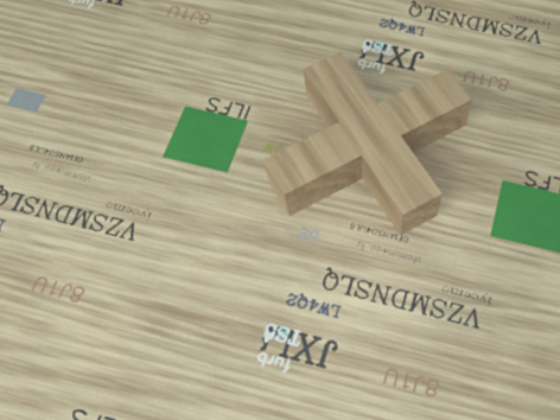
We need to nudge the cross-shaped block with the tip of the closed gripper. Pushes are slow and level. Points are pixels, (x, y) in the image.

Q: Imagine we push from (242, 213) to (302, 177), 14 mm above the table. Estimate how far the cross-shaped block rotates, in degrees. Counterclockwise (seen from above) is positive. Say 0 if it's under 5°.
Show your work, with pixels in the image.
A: In the image, it goes mostly right.
The center of mass is at (369, 141).
The push's line passes through the center of mass.
Pushing right, through the center of mass, slides it with almost no turn.
Answer: 0
